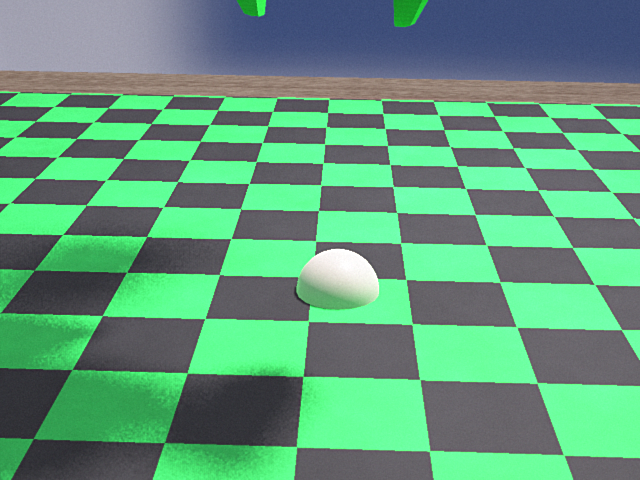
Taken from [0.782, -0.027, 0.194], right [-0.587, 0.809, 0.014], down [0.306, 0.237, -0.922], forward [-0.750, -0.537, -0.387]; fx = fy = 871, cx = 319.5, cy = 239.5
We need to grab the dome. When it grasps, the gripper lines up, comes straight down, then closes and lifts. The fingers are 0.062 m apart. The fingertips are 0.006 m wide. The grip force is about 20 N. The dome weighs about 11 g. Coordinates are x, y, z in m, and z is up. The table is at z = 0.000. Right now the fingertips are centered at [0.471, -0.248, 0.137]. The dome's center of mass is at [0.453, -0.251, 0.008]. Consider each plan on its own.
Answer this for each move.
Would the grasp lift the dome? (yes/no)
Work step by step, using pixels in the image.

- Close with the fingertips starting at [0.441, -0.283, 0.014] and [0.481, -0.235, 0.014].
Open fingertips: [303, 242] and [332, 293]
Their height above the table: 0.014 m
Way in: clear.
The fingers overlap it by 0.005 m from their tips.
They meet a corner or a slope.
That's too steep for friction to hold.
Answer: no

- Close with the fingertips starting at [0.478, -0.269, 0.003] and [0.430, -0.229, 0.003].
Open fingertips: [280, 293] and [399, 281]
Their height above the table: 0.003 m
Way in: clear.
The fingers overlap it by 0.018 m from their tips.
Width at the pads: 0.040 m
Once gripped, the pads press on it about 5° from head-on.
Weight: about 11 g
Center of mass: [338, 276], 0.002 m horizontally from the middle of where it's gripped
The pads can hold that.
Answer: yes
